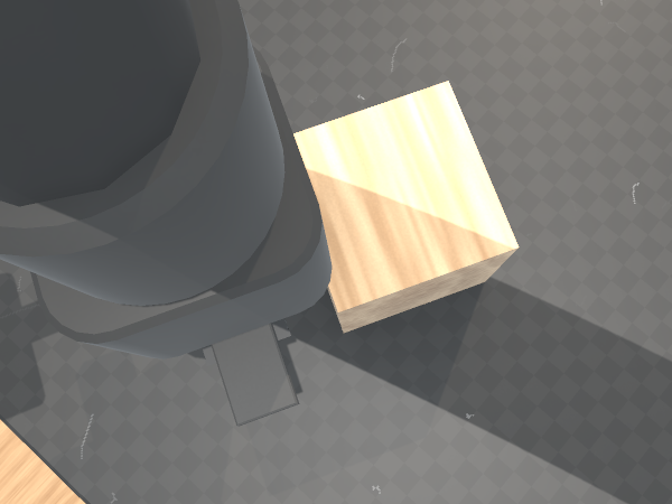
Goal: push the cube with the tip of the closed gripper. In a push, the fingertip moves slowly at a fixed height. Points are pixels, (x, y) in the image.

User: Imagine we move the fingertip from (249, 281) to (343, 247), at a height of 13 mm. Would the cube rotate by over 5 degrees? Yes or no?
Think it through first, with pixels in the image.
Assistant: In the image, it goes mostly right.
The center of mass is at (391, 218). Projected to the push's height, it's at (389, 230).
The push's line passes through the center of mass.
Pushing right, through the center of mass, slides it with almost no turn.
Answer: No
